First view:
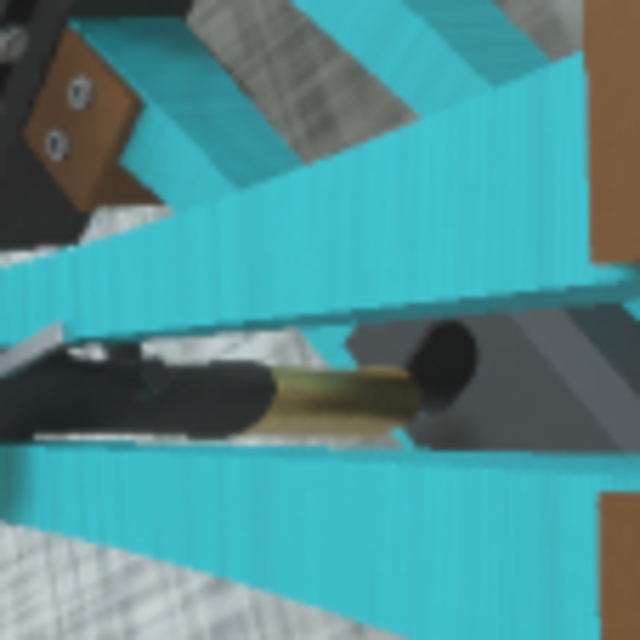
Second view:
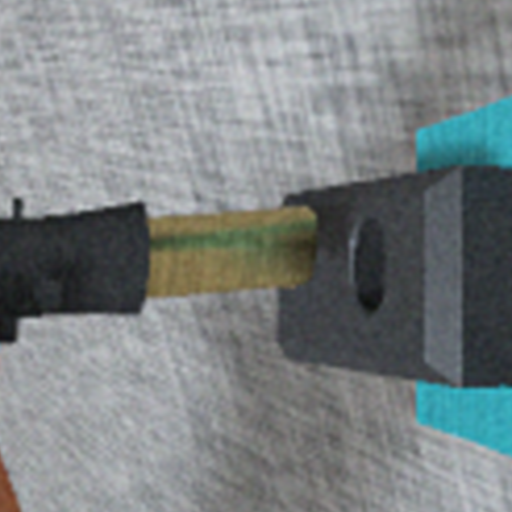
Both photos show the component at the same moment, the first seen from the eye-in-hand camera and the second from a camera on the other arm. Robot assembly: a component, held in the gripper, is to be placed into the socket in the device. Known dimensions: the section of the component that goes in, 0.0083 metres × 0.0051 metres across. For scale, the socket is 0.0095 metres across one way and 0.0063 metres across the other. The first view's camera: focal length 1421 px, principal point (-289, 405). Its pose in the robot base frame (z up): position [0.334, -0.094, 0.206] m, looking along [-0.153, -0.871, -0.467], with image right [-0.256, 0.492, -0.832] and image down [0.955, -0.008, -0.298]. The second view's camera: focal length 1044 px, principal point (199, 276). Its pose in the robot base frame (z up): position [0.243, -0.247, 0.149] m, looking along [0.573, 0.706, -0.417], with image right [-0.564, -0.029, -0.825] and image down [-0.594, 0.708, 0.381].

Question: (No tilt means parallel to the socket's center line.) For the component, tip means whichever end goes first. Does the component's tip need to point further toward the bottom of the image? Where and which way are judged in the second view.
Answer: Yes

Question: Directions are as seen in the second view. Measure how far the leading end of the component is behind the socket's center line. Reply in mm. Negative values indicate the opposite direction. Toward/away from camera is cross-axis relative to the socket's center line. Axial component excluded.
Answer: 2.3

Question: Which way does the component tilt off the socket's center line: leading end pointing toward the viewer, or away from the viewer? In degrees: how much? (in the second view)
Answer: Toward, 1 degree

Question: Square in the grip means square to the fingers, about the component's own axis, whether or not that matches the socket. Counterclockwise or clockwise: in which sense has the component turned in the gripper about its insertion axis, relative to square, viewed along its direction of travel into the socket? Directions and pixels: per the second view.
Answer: Counterclockwise

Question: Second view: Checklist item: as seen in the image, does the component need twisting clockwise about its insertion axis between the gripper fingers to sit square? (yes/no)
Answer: Yes

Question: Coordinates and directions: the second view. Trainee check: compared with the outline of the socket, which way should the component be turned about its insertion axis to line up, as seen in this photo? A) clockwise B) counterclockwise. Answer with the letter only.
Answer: B

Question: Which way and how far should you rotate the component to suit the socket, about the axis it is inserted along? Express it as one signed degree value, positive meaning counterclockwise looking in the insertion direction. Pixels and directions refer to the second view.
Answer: +28°
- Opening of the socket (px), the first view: (437, 369)
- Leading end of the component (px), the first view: (386, 404)
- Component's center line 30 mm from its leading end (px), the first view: (104, 398)
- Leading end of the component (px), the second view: (305, 245)
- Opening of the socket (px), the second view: (367, 265)
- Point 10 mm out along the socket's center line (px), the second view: (277, 265)
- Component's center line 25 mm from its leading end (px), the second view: (61, 265)
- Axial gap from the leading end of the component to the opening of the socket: 5.7 mm
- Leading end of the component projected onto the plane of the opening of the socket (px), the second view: (356, 246)
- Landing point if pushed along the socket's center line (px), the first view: (439, 402)
